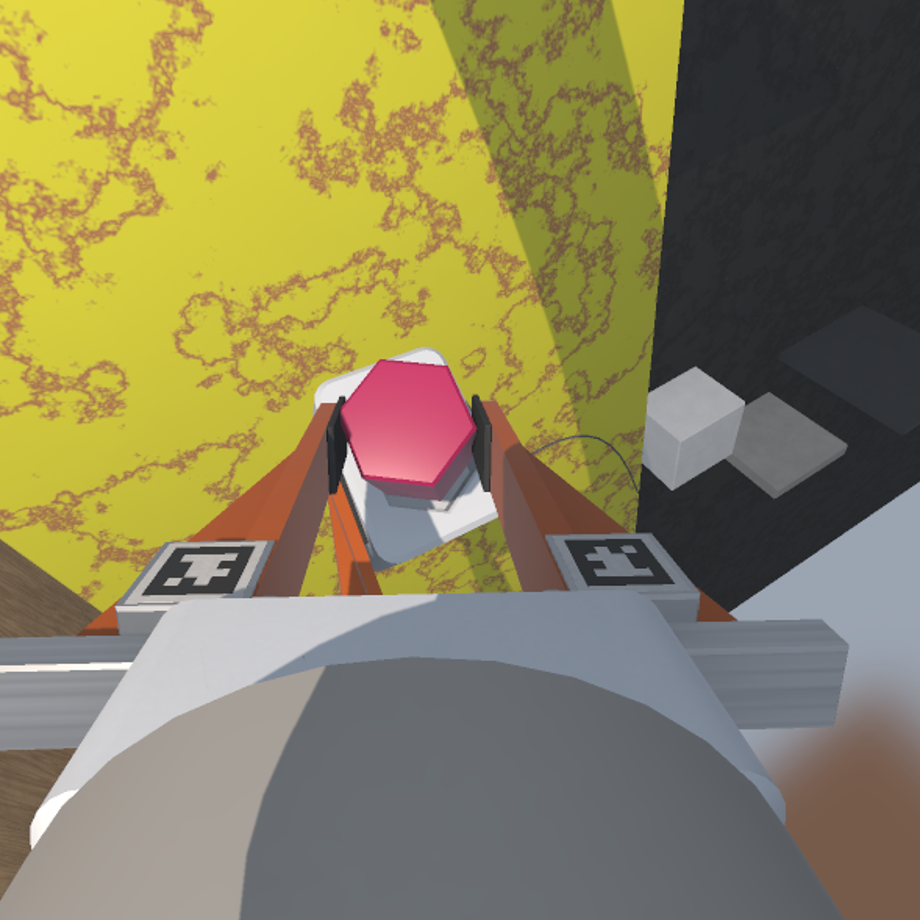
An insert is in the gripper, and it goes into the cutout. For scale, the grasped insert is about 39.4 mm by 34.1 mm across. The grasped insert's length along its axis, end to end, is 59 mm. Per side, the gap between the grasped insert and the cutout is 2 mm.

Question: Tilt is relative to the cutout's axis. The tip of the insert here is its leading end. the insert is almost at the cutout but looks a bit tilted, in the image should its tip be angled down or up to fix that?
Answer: its tip should be angled down.
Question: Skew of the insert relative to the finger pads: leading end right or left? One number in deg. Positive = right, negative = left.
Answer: 5
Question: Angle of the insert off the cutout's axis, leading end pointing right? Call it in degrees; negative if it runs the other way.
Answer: 15
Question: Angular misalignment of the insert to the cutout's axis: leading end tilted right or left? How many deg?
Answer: 15° right
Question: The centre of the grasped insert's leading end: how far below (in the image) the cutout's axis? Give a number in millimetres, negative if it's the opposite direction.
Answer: -0.5
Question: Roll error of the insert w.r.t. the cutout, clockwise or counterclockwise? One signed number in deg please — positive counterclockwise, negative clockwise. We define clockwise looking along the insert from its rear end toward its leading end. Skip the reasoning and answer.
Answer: -2
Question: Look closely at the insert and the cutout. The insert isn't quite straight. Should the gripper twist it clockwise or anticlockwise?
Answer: anticlockwise
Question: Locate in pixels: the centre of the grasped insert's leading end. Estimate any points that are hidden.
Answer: x=420, y=451
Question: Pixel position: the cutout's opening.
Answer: x=424, y=456
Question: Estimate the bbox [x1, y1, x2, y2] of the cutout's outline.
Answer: [370, 406, 476, 509]
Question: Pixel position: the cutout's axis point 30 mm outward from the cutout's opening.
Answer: x=442, y=435
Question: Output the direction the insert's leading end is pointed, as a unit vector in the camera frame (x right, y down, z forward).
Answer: [0.06, 0.28, 0.96]
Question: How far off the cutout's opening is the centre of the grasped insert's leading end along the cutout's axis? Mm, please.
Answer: 4.9 mm
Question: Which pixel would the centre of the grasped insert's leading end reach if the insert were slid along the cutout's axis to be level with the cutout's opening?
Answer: x=417, y=455
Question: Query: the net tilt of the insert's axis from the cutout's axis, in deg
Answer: 16
